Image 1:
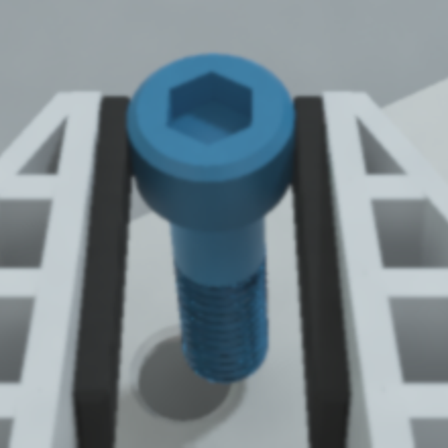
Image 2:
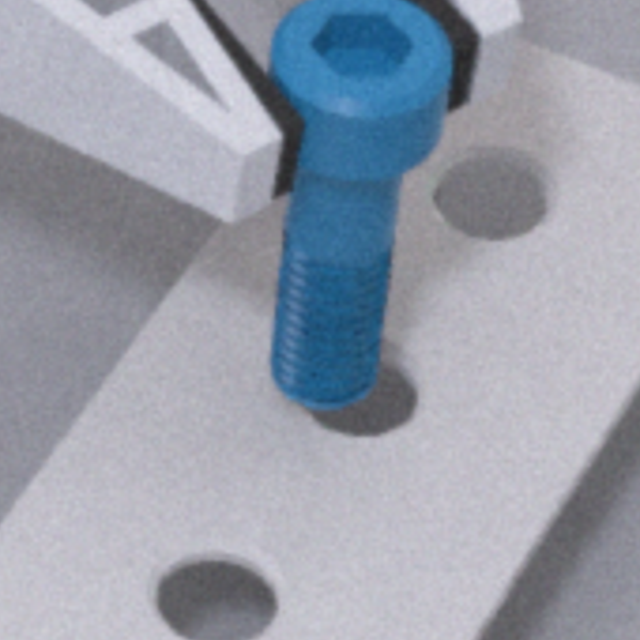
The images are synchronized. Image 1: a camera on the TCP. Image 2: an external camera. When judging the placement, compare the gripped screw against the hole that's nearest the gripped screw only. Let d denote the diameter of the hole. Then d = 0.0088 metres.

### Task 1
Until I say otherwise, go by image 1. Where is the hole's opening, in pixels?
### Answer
(184, 372)
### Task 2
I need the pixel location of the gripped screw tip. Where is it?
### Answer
(225, 346)
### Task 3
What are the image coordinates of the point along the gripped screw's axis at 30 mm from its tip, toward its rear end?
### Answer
(211, 130)
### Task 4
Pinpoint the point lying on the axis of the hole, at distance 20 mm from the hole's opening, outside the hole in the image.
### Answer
(172, 246)
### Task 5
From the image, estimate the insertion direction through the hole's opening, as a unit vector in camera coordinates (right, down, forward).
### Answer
[0.03, 0.73, 0.69]
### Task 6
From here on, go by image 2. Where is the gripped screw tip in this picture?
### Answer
(322, 372)
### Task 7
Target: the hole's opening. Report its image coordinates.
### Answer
(359, 385)
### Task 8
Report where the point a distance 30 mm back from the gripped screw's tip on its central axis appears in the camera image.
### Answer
(359, 73)
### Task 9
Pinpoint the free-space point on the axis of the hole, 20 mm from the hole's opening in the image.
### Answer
(381, 192)
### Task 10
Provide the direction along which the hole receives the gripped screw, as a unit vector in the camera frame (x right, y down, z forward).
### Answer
[-0.04, 0.63, 0.77]
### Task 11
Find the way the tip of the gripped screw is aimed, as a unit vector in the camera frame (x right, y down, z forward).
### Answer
[-0.05, 0.63, 0.77]
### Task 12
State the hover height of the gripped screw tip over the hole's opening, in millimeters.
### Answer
3.9 mm
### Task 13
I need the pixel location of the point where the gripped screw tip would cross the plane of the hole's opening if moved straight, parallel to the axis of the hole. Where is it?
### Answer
(318, 408)
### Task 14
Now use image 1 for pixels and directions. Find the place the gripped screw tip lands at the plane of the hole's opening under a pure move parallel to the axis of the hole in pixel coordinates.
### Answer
(227, 368)
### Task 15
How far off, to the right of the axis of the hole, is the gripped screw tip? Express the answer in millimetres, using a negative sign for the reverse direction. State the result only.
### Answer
3.9
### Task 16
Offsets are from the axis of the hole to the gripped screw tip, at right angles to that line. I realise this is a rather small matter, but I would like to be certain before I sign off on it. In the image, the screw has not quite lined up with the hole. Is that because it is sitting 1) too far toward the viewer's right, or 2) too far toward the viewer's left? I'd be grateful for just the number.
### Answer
1
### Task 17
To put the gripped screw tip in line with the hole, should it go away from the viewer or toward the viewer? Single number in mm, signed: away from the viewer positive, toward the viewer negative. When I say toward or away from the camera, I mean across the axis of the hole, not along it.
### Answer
0.0
